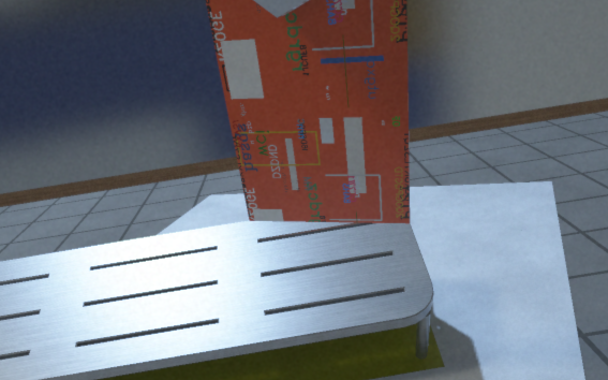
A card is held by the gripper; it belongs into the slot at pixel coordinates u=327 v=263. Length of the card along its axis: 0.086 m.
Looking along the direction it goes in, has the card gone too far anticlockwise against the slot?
No
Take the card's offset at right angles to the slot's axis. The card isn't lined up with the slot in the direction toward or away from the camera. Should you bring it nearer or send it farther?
Farther
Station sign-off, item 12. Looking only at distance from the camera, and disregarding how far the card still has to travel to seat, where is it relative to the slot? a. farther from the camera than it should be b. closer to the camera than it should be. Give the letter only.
b
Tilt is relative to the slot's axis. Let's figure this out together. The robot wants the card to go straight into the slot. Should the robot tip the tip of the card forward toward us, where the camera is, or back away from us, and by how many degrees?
Back away from us, 12 degrees.
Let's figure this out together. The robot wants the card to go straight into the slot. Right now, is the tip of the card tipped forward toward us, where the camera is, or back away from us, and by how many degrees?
Forward toward us, 12 degrees.
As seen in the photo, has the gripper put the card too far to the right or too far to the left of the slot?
It has put it too far to the right.
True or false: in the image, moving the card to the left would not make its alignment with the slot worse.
True
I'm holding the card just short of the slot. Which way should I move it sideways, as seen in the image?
Left.
